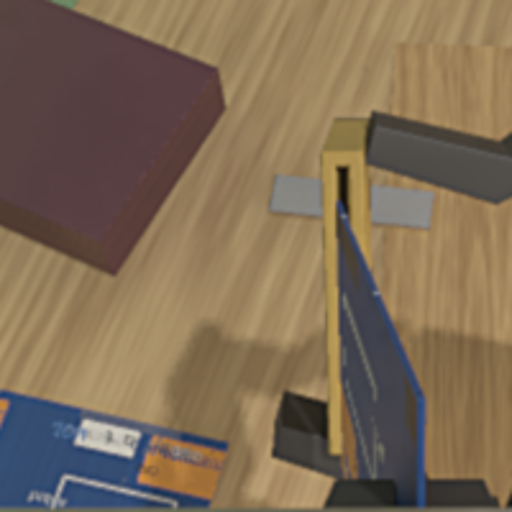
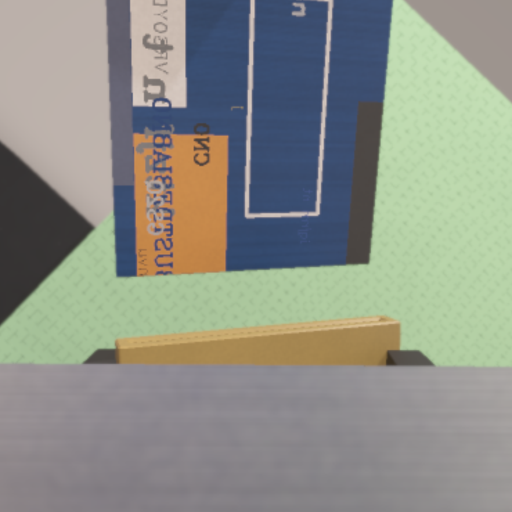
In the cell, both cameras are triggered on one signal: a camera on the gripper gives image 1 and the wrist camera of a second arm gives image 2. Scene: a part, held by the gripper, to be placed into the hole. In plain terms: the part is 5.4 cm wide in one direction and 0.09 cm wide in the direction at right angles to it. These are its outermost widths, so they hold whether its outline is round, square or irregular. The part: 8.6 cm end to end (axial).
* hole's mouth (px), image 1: [345, 311]
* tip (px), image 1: [341, 348]
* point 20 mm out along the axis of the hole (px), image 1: [338, 349]
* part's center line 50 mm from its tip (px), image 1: [377, 476]
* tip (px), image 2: [250, 270]
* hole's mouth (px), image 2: [264, 329]
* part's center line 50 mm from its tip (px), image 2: [259, 3]
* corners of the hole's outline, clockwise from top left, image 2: [131, 340], [378, 317], [383, 319], [132, 342]
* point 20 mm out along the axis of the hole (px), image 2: [263, 233]
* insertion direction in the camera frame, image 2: [0.02, 0.99, 0.14]
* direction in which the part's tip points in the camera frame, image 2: [-0.03, 0.96, 0.29]
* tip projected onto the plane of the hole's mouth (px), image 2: [252, 330]
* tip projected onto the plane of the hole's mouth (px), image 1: [345, 324]

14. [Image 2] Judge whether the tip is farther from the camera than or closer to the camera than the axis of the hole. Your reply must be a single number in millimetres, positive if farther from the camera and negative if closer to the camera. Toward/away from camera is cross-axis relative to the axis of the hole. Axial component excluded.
-0.8

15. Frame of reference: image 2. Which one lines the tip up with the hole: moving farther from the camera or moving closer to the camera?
farther

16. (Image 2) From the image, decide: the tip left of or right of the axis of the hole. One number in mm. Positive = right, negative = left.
-2.6

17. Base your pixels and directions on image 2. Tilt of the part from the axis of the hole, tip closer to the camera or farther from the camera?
farther

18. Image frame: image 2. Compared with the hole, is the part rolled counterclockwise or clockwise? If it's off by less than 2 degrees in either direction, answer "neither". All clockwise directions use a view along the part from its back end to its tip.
neither

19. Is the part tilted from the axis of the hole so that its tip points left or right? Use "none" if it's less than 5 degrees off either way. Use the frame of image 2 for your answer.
none

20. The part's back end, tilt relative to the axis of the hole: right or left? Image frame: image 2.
right

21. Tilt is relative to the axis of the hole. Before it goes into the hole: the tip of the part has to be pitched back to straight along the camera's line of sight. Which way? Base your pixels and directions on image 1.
Toward the lens

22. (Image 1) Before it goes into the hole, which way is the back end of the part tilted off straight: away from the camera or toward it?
The back end is tilted 2° toward the camera.
